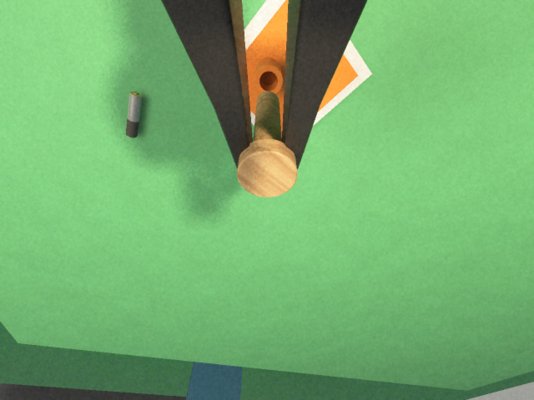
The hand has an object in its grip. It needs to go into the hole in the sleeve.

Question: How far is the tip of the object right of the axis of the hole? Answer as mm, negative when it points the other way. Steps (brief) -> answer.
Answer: Tip at (267, 102), hole at (268, 81)
Gap along the axis ≈ 61.6 mm
Pushed straight in, it lands at (267, 76)
Its miss has a component of 1.4 px left
Scale that way ≈ 1.37 px/mm
Offset = 1.4 / 1.37 = 1.0 mm
So: -1.0
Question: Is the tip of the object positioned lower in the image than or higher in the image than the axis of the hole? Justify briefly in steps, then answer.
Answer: Tip at (267, 102), hole at (268, 81)
Gap along the axis ≈ 61.6 mm
Pushed straight in, it lands at (267, 76)
Its miss has a component of 4.9 px up in the image
Scale that way ≈ 1.51 px/mm
Offset = 4.9 / 1.51 = 3.2 mm
So: Higher
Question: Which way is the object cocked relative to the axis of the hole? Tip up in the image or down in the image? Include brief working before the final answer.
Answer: Tip at (267, 102)
50 mm back along its center line: (267, 160)
If it were straight, that would be at (269, 145)
The difference has a component of 15.7 px down in the image
At about 2.5 px/mm, that's 15.7 / 2.5 = 6.3 mm
Its tail end leans asin(6.3 / 50) = 7° that way, so its tip points up in the image
So: Up
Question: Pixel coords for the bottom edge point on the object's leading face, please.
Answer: (267, 111)
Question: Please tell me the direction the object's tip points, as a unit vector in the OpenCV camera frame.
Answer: [0.01, -0.72, 0.69]
